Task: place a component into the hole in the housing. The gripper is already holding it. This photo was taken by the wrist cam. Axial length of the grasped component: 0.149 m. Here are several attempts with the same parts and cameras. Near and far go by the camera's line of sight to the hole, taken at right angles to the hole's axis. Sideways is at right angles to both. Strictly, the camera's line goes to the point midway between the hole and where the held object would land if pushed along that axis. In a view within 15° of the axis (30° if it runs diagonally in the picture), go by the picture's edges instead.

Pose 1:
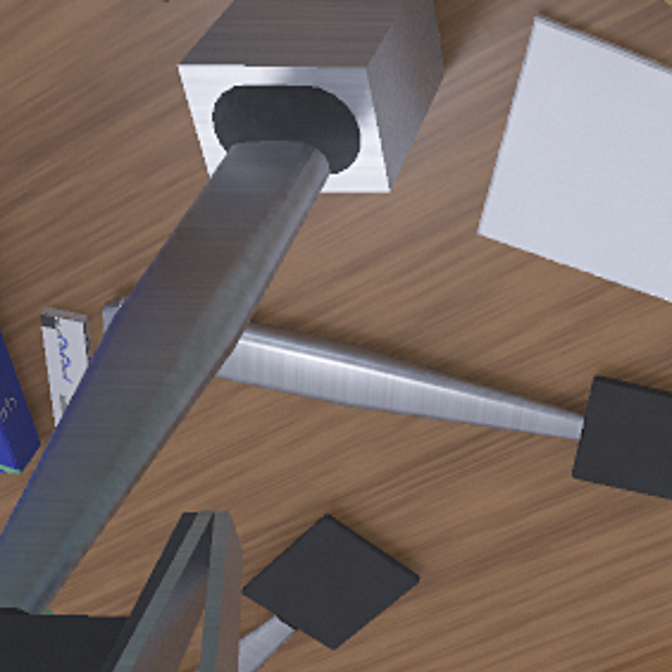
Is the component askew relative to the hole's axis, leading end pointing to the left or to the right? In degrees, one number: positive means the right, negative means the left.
-0.2
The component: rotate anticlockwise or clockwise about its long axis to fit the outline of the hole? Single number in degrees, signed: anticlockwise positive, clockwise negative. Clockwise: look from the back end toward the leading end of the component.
0.0

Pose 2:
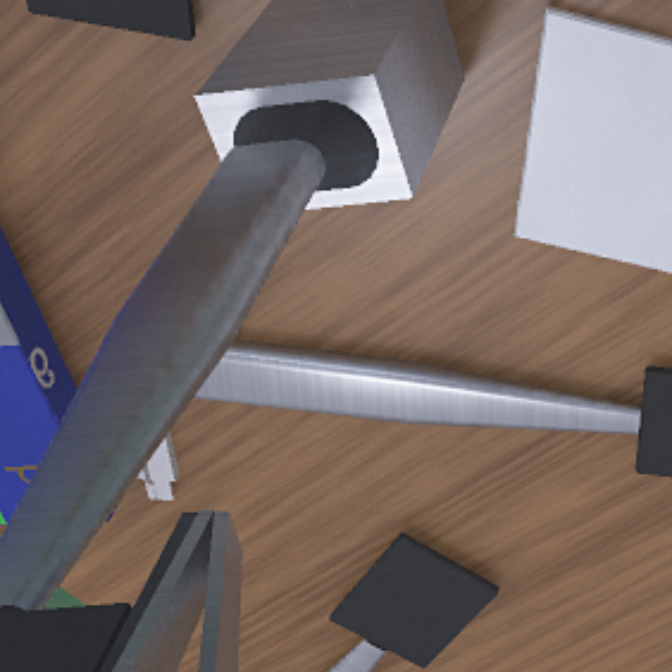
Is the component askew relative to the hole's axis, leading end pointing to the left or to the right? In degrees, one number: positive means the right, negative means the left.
-0.4
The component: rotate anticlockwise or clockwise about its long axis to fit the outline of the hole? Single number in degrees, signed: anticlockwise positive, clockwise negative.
0.0

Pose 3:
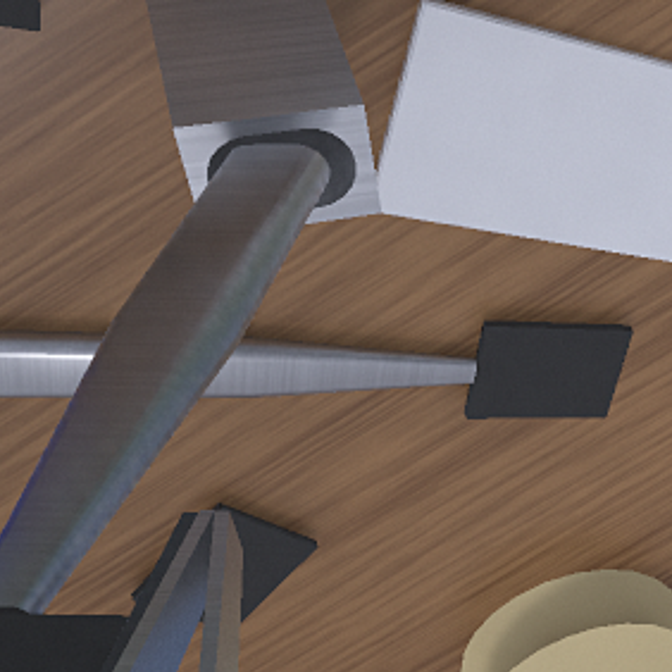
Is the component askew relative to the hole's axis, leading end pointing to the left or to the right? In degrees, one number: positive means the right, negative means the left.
21.9
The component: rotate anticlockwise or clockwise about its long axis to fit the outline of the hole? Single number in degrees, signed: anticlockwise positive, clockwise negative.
-2.5

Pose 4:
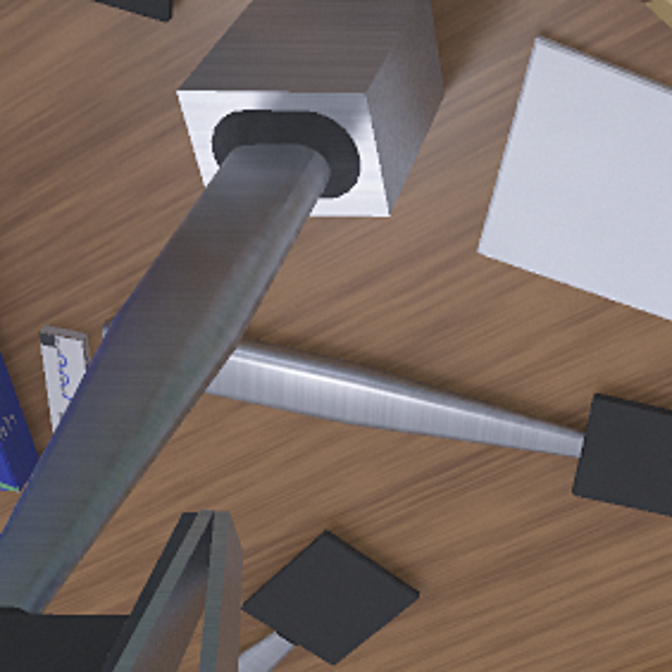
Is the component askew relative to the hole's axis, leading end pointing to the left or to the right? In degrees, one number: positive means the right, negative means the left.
0.0
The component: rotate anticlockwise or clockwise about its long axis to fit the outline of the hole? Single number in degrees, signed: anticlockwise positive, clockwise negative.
0.0

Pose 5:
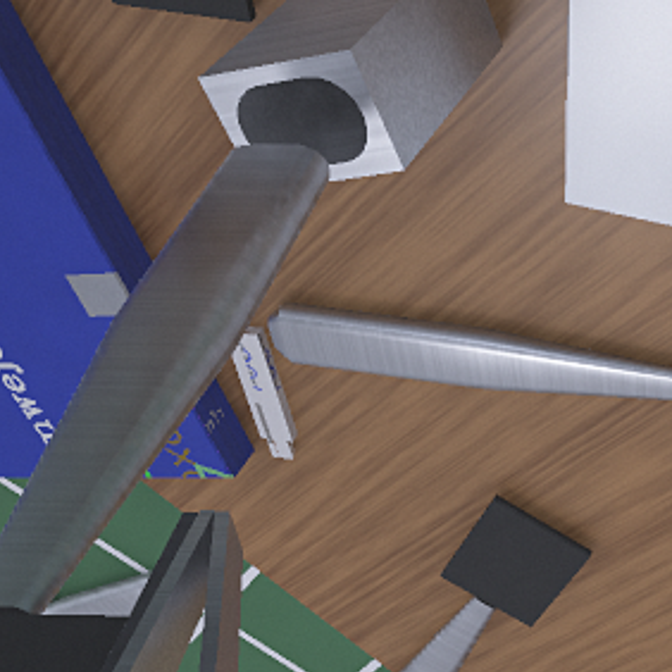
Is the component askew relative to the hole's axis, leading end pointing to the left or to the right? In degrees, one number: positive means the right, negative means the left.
-5.1
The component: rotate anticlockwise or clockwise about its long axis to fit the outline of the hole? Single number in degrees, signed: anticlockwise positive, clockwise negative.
14.7
